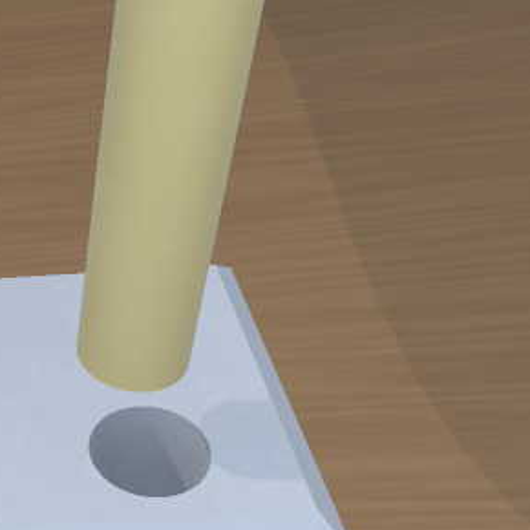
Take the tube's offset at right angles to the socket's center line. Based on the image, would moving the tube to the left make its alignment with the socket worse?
Yes
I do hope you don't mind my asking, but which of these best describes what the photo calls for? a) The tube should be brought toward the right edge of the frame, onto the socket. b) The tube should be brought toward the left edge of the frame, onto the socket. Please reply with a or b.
a
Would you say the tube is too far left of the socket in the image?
Yes
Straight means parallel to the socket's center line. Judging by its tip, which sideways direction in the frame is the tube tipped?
Left
